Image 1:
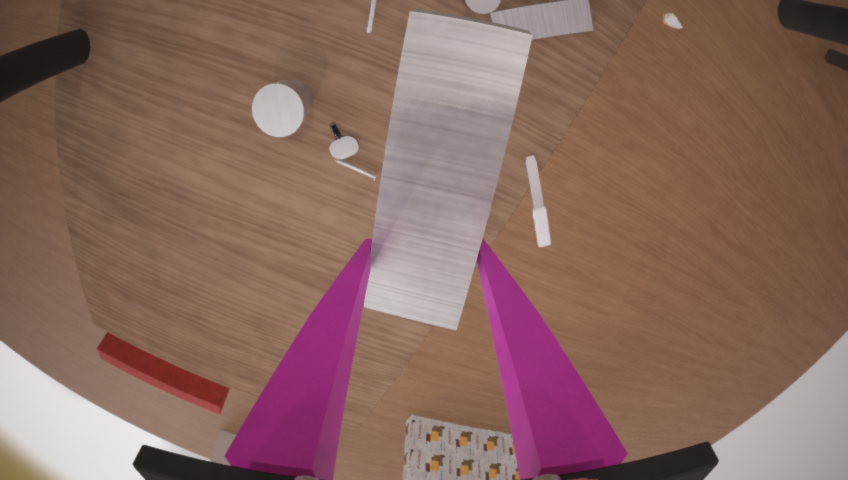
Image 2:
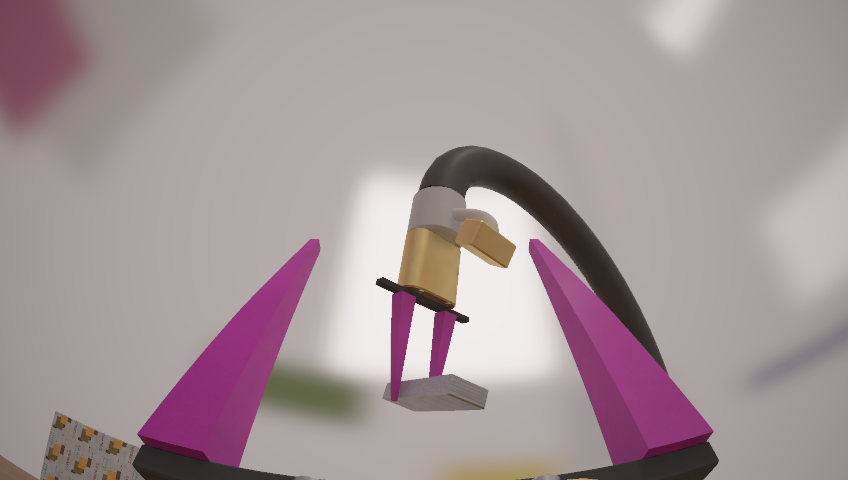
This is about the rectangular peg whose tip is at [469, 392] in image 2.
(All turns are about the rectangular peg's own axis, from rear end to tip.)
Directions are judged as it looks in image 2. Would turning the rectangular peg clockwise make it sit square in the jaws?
No
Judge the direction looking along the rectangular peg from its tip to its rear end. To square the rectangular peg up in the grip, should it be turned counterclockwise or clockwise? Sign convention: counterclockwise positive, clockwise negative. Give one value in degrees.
10
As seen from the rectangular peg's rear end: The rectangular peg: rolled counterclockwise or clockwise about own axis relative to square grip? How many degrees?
Counterclockwise, 10°
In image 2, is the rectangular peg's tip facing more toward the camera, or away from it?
Toward
